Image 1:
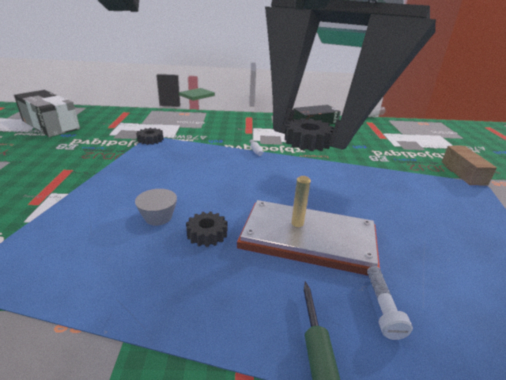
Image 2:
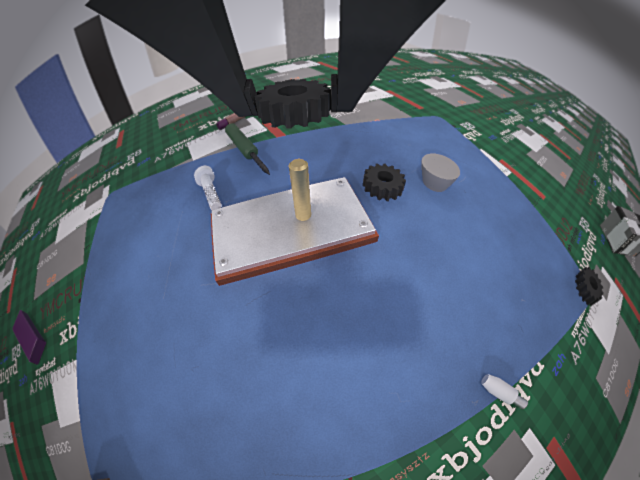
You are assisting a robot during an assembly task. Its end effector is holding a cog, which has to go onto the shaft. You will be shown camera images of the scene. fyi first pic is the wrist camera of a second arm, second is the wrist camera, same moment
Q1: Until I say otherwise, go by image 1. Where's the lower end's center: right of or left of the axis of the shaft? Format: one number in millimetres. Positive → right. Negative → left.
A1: -0.7
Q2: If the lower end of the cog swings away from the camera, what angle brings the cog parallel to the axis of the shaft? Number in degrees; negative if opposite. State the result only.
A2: 0
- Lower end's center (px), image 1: (308, 141)
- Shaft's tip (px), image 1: (304, 178)
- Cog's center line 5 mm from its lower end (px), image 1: (309, 133)
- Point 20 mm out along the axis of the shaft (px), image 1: (307, 150)
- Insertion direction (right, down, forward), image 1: [-0.04, 0.85, 0.52]
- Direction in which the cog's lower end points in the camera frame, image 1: [-0.04, 0.85, 0.52]
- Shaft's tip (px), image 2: (298, 162)
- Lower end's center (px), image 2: (294, 111)
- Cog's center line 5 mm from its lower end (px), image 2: (293, 100)
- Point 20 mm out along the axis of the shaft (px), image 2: (294, 126)
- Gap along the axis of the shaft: 26.4 mm
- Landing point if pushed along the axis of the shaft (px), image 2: (298, 161)
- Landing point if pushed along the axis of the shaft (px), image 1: (302, 178)
